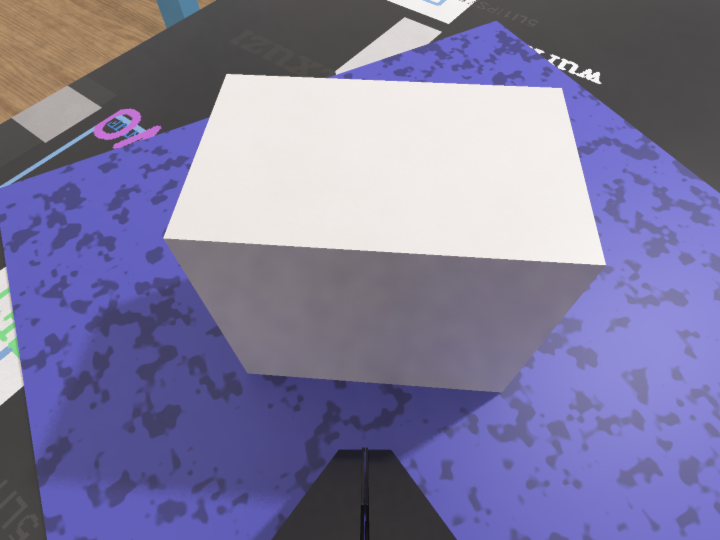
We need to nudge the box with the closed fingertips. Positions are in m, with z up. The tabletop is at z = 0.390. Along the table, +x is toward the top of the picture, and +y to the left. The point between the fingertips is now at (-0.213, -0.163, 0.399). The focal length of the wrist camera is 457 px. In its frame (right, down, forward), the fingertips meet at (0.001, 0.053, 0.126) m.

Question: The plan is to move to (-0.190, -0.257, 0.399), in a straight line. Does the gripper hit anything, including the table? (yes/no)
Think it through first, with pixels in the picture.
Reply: Path of the gripper's tip: (365, 461) to (674, 378)
Height above the table: 0.009 m to 0.009 m
Nothing is in the way.
Answer: no

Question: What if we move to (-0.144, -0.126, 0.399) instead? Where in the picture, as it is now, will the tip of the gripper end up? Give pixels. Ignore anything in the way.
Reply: (260, 256)
